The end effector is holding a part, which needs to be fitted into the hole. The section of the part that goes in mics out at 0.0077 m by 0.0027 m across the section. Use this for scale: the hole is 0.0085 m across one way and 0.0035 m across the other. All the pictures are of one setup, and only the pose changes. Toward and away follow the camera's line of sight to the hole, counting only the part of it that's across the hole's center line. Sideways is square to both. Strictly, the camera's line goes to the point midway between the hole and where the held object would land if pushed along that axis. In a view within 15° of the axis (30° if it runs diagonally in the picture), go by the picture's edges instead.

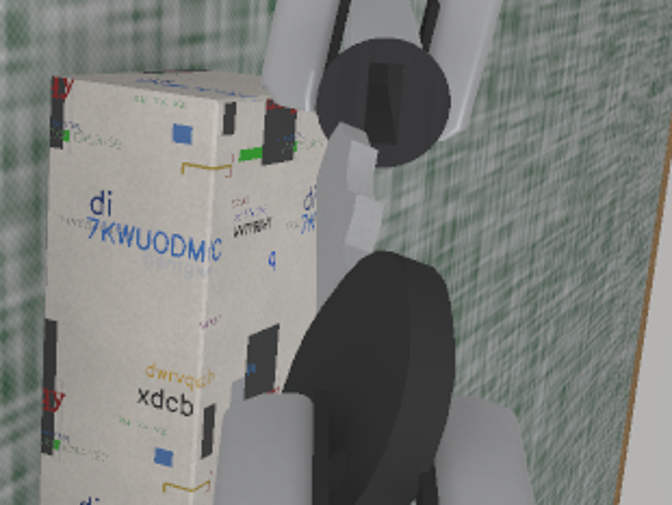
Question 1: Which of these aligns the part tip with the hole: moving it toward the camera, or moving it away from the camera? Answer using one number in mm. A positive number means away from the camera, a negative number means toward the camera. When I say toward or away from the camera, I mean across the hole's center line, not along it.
0.5

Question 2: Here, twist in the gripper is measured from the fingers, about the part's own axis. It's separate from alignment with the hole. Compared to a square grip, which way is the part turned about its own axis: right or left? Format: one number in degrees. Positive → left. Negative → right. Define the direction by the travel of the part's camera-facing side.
-27

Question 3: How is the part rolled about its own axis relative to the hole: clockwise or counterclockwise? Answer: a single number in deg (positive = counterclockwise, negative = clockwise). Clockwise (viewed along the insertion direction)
-24
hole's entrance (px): (383, 104)
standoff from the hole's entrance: 9.9 mm

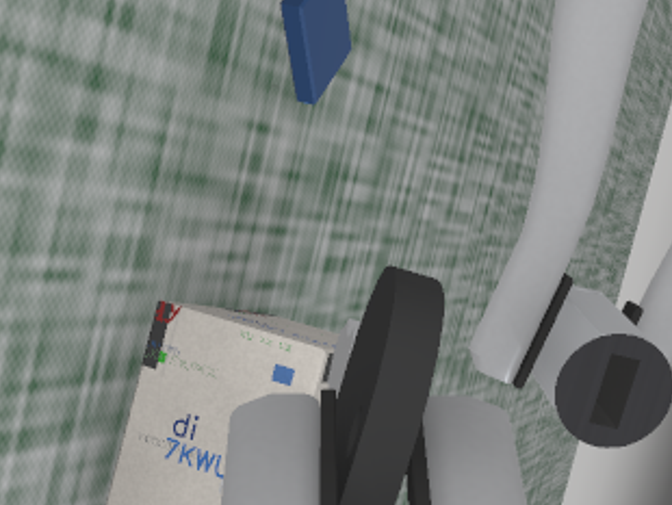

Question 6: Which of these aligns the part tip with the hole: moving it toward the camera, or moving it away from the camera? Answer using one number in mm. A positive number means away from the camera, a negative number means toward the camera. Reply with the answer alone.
22.7

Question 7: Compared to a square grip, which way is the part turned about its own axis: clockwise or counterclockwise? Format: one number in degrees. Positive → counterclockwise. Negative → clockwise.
-16

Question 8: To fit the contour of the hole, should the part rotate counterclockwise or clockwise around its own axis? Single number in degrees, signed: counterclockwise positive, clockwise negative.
3
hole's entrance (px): (614, 391)
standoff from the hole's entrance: 8.6 mm

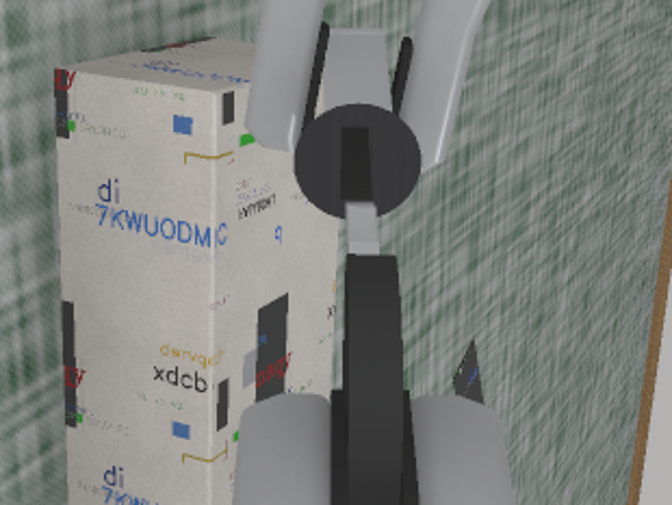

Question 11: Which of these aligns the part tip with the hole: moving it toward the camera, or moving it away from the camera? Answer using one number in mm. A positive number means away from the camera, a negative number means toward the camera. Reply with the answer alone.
0.0

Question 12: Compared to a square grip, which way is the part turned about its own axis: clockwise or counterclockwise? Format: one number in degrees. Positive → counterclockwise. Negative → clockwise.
0

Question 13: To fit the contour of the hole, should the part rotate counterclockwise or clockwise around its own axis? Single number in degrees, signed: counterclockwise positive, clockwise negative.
0
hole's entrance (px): (357, 163)
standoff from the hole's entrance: 11.3 mm

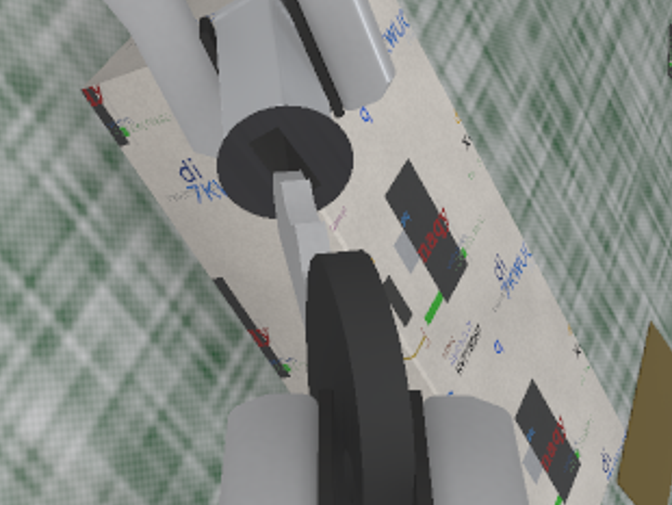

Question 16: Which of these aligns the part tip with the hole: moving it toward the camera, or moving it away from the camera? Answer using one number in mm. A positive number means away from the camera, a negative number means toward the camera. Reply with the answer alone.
0.4

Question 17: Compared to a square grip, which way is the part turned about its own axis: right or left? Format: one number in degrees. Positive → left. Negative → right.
0

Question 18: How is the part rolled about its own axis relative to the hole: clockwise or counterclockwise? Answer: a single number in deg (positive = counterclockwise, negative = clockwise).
-32
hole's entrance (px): (285, 164)
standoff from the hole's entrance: 3.4 mm

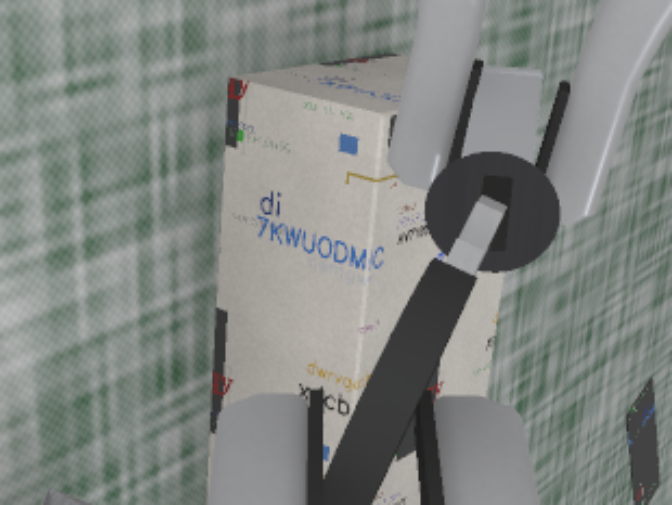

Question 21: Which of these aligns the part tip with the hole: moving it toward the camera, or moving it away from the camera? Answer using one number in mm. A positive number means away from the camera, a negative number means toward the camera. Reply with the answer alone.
2.4

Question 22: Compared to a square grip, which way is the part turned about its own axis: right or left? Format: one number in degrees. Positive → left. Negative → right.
-16

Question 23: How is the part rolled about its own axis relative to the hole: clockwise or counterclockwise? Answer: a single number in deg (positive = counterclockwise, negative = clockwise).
-17
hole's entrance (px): (491, 213)
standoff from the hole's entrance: 3.8 mm

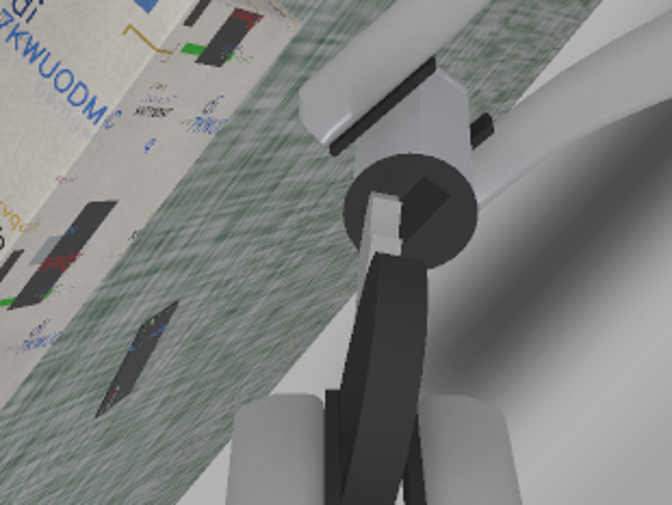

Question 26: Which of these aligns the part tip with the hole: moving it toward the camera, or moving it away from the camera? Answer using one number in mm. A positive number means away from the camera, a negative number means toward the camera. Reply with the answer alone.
2.3

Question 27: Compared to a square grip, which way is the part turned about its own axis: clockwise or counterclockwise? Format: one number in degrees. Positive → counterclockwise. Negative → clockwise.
-10

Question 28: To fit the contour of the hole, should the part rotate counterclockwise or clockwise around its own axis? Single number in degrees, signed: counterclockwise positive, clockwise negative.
-27
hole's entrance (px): (410, 214)
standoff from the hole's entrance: 2.1 mm

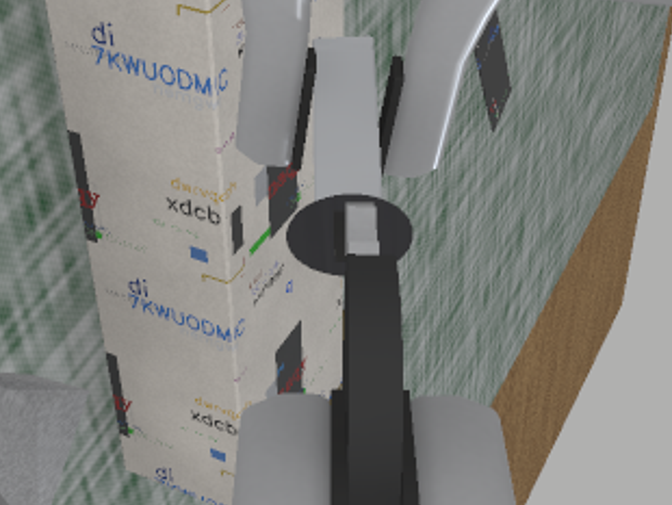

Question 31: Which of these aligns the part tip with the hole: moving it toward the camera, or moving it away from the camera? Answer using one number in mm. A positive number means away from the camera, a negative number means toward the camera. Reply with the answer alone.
9.3

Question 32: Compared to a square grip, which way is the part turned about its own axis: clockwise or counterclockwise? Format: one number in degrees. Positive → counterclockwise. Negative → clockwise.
0

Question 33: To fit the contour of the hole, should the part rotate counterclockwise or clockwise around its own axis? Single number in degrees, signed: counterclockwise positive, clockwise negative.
3
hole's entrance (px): (349, 236)
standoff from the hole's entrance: 4.7 mm
